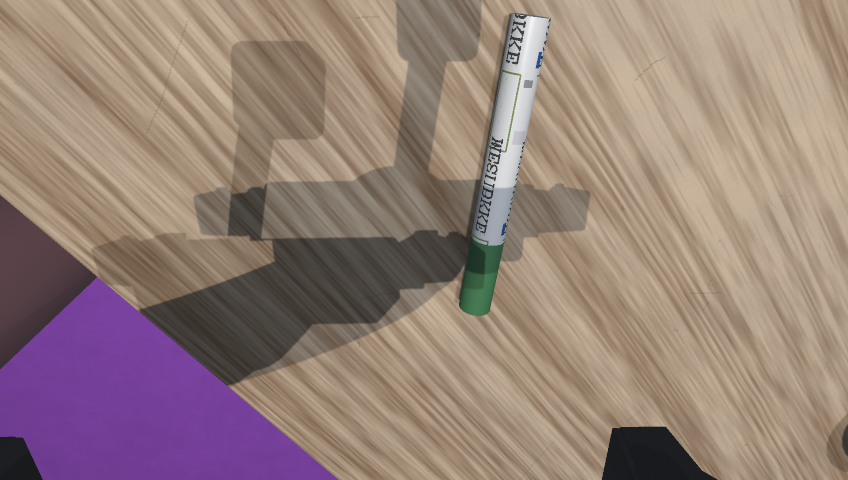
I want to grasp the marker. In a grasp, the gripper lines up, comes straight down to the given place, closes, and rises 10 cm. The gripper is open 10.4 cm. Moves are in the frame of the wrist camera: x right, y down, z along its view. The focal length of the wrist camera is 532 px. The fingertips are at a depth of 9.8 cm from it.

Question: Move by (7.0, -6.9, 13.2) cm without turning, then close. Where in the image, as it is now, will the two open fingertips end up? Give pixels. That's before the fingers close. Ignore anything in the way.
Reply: (423, 176) and (663, 174)

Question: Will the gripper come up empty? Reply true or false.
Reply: true

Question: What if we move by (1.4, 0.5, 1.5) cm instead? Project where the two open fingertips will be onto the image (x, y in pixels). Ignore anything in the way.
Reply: (158, 458) and (647, 450)

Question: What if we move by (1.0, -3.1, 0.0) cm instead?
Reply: (94, 299) and (661, 292)
